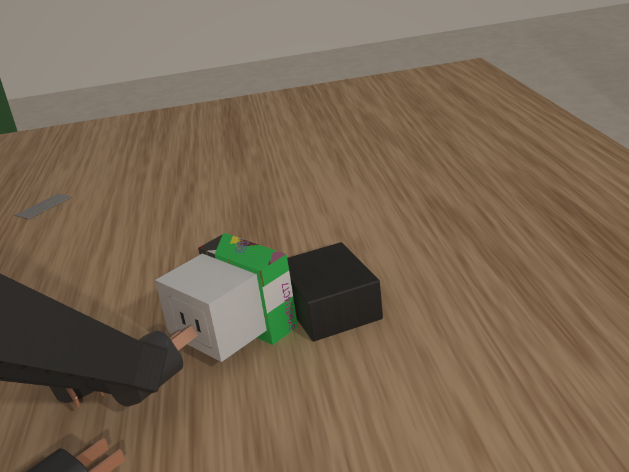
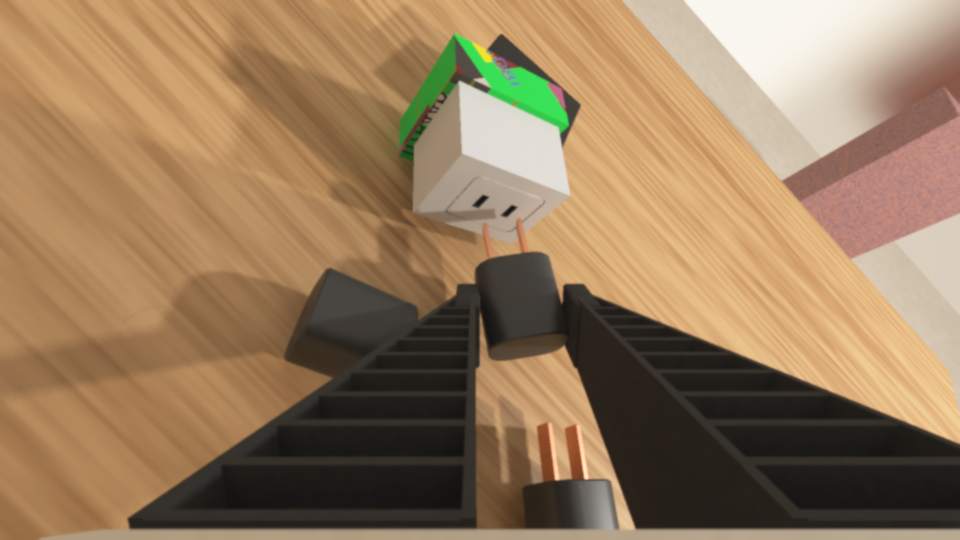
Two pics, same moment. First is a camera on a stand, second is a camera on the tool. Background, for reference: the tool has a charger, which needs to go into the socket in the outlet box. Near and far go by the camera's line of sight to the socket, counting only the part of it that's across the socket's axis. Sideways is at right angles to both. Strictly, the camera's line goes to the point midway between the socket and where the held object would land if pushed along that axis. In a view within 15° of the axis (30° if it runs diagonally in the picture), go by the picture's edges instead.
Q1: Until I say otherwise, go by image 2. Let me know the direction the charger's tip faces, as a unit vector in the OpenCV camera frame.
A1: [-0.16, -0.89, 0.43]

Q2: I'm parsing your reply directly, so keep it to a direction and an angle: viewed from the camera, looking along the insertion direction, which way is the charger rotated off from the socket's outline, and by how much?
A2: counterclockwise 32°

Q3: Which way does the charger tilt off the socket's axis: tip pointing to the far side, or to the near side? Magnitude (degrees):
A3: Near side, 4 deg

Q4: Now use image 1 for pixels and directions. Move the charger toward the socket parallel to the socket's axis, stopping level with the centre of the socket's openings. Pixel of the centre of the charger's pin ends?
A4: [195, 328]

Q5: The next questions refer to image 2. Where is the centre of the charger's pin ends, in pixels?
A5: [501, 224]

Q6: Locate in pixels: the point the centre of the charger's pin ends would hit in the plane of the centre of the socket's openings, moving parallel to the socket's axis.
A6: [500, 213]

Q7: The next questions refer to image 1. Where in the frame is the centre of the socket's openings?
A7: [190, 322]

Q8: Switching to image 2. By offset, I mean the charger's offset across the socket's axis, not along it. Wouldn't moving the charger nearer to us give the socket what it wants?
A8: Yes

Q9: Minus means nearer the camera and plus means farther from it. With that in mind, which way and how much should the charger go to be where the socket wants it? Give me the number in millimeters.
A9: -4.3 mm

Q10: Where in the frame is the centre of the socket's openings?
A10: [494, 206]

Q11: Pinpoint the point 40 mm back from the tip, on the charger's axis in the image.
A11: [523, 324]

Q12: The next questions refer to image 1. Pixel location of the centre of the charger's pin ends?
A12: [188, 332]

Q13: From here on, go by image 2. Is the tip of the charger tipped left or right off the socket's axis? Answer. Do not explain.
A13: Left

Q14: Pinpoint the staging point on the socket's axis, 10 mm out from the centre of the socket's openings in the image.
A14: [496, 229]

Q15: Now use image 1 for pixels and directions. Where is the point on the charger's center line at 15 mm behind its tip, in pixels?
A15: [168, 348]

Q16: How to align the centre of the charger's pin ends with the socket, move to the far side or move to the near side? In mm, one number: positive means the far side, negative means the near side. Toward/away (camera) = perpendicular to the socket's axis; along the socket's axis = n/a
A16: +1.8
